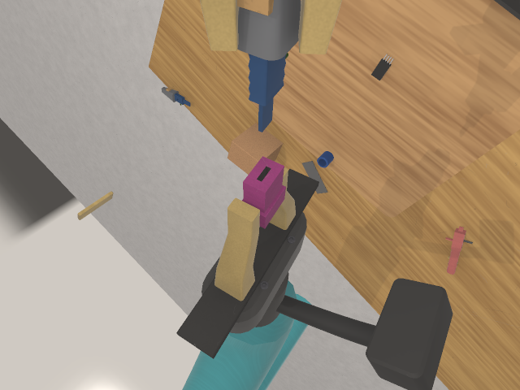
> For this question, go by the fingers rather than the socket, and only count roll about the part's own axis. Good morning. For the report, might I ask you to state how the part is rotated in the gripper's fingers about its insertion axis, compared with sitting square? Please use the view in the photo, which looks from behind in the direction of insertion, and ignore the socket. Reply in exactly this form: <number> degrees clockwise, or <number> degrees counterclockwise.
28 degrees clockwise
